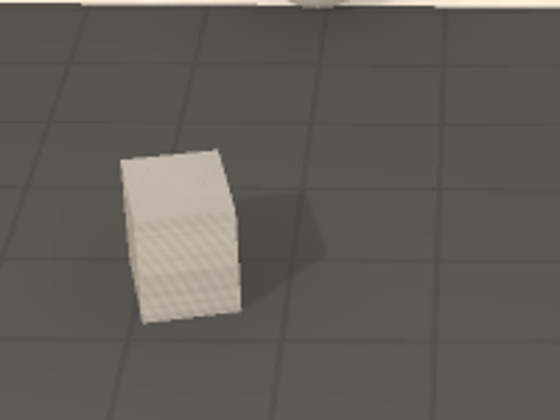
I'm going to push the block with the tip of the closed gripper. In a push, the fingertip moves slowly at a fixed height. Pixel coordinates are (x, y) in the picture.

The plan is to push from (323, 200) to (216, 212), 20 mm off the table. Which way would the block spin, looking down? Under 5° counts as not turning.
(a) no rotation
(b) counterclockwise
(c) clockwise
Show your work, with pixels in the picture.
In the picture, it goes mostly left.
The center of mass is at (180, 235). Projected to the push's height, it's at (179, 217).
The push's line passes through the center of mass.
Pushing left, through the center of mass, slides it with almost no turn.
Answer: a
